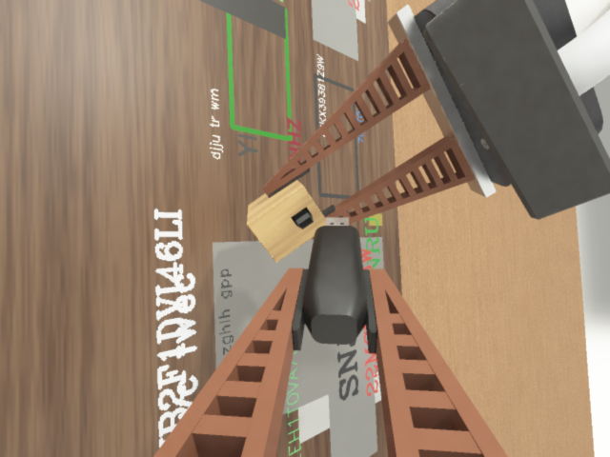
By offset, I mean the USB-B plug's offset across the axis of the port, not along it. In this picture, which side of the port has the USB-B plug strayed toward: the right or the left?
It has strayed toward the right.
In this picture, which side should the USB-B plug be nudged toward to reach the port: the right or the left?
It should be nudged toward the left.
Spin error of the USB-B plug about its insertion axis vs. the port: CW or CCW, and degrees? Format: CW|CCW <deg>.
CW 31
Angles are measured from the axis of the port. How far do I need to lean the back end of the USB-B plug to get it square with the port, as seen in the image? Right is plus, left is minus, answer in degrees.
14°
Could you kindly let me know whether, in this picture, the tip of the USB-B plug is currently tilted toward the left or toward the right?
The tip is tilted toward the right.
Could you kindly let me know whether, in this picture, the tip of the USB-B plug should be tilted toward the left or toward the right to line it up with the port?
The tip should be tilted toward the left.
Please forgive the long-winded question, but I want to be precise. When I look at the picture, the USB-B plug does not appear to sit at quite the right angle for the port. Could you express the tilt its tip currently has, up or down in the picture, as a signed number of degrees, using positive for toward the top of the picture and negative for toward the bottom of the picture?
+10°
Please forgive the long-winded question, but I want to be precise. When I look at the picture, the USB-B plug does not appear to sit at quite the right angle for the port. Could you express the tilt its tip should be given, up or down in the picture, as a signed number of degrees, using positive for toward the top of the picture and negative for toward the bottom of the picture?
-10°
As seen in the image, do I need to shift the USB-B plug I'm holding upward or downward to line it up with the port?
downward
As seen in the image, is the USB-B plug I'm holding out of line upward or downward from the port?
upward
